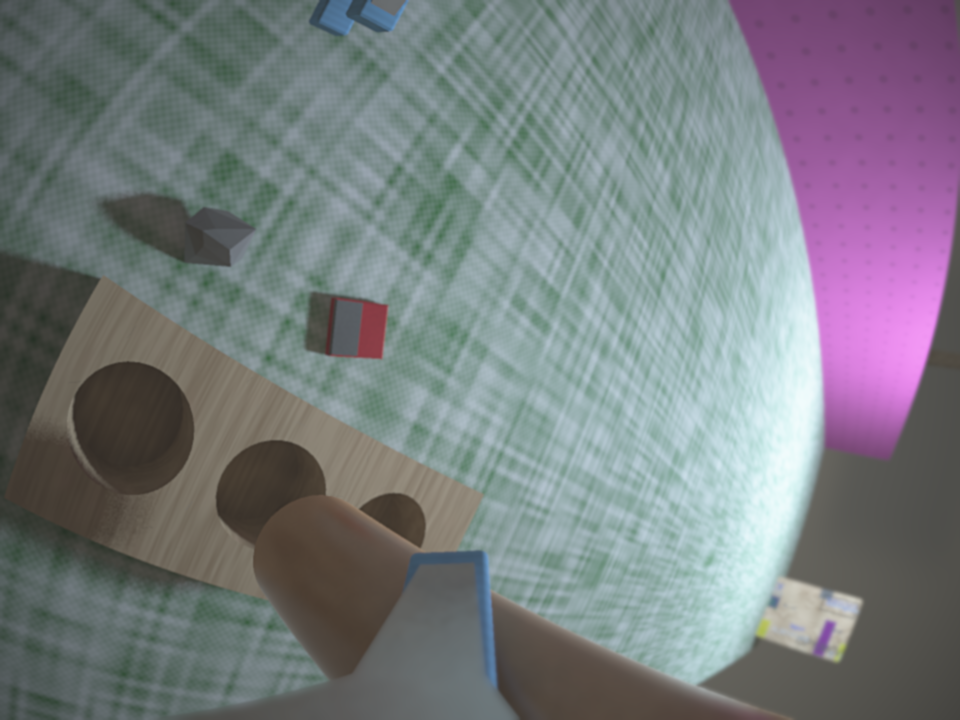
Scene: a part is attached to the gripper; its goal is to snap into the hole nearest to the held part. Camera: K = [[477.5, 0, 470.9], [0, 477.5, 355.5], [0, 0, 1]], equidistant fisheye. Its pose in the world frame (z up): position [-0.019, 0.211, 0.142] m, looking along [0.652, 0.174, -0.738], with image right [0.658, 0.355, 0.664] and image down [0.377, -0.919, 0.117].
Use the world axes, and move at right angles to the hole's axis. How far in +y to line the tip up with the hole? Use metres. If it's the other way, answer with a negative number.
0.003

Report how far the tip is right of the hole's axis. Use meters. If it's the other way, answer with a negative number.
0.000

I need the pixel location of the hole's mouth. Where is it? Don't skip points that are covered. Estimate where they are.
[273, 497]

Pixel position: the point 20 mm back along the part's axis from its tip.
[365, 603]

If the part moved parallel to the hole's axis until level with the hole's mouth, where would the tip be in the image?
[276, 513]

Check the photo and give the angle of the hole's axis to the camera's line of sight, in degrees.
28.9°

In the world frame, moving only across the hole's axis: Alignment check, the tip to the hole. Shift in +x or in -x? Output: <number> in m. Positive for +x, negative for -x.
-0.002

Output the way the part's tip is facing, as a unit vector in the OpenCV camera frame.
[-0.66, -0.06, 0.75]

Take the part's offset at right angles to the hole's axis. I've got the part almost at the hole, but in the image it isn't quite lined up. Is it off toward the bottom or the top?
bottom

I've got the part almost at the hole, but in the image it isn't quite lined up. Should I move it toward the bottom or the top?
top

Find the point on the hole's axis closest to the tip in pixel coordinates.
[307, 535]

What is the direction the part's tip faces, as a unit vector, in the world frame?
[0.03, -0.05, -1.00]

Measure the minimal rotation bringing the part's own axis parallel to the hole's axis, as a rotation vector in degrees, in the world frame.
[3, 2, 0]

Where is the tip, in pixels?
[312, 553]

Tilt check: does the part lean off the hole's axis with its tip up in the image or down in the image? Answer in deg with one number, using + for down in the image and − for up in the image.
3.4

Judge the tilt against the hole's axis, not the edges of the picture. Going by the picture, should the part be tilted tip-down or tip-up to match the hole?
tip-up

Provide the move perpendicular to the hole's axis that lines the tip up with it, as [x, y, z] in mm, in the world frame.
[-2.1, 3.4, 0.0]

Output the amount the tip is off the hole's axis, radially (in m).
0.004 m
